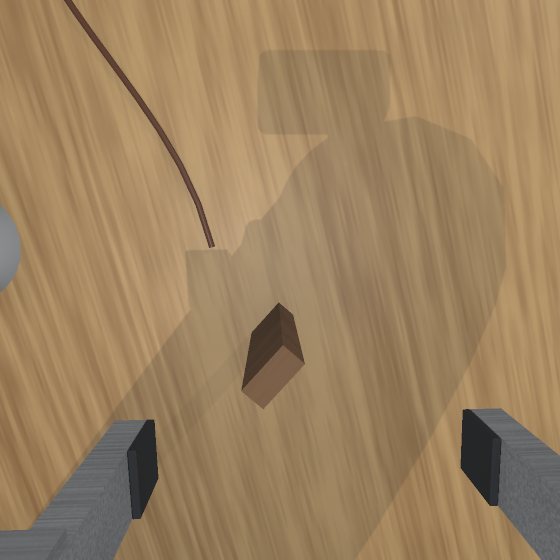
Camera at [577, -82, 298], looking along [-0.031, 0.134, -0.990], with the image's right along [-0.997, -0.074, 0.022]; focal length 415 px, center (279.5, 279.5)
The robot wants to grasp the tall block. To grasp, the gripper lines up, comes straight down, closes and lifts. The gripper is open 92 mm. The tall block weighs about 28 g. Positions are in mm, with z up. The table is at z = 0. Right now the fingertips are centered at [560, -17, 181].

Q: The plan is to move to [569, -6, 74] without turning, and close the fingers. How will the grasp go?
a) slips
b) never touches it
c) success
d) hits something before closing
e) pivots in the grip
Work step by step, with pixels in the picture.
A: Open fingertips: [192, 362] and [356, 357]
Their height above the table: 74 mm
Way in: clear.
The fingers overlap it by 34 mm from their tips.
Width at the pads: 30 mm
Once gripped, the pads press on it head-on.
Weight: about 28 g
Center of mass: [272, 344], 3 mm horizontally from the middle of where it's gripped
The pads can hold that.
Answer: c
